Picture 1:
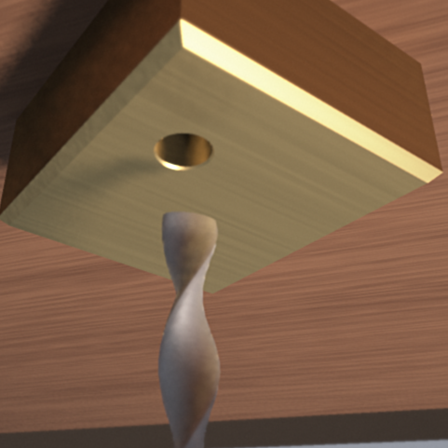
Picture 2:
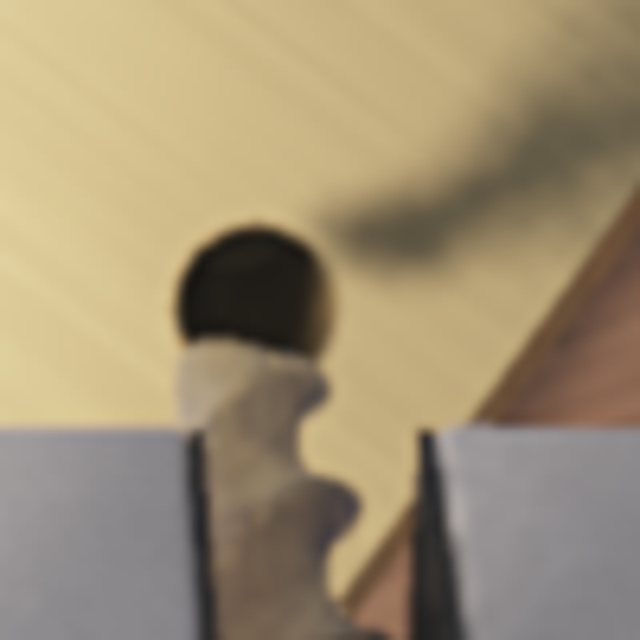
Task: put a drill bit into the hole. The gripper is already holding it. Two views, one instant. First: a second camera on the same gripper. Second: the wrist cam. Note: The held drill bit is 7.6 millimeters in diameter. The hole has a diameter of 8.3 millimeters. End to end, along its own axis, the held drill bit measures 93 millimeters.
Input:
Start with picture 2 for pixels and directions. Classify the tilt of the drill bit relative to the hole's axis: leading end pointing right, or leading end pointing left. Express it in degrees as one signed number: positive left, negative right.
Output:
-1

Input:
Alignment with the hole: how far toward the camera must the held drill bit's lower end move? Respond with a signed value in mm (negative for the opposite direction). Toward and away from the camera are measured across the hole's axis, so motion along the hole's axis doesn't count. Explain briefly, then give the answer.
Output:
Picture 2: leading end at x=250, y=383, hole at x=256, y=309
Picture 1: leading end at x=189, y=218, hole at x=184, y=152
Let g be the gap along the axis, d the offset away from picture 2's camera, and s the offset to the right in picture 2
s ≈ -1.1 mm
In picture 2 it looks 3.3 mm out along the axis: 0.27 g + 0.96 d + 0.01 s = 3.3
In picture 1 it looks 9.1 mm out along the axis: 0.8 g - 0.58 d + 0.16 s = 9.1
Solving: g = 11.7 mm, d = 0.2 mm
Final answer: 0.2

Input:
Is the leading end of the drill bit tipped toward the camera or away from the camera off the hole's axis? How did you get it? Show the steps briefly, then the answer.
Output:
If it were straight, the drill bit would be seen about 17° from end-on
It's seen about 15° from end-on
Its tail end leans 17 - 15 = 2° toward the camera, so its leading end points away from the camera
Final answer: away

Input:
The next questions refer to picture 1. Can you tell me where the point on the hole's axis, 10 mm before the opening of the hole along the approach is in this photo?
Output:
x=182, y=209

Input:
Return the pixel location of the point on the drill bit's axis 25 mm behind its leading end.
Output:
x=188, y=400

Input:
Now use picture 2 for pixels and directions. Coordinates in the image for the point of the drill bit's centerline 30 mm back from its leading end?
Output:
x=287, y=579

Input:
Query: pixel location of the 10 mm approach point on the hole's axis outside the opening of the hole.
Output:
x=270, y=365

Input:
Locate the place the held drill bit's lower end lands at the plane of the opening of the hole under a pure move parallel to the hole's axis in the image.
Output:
x=235, y=316

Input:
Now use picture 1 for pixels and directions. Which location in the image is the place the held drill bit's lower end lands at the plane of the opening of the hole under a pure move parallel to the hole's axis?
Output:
x=191, y=150
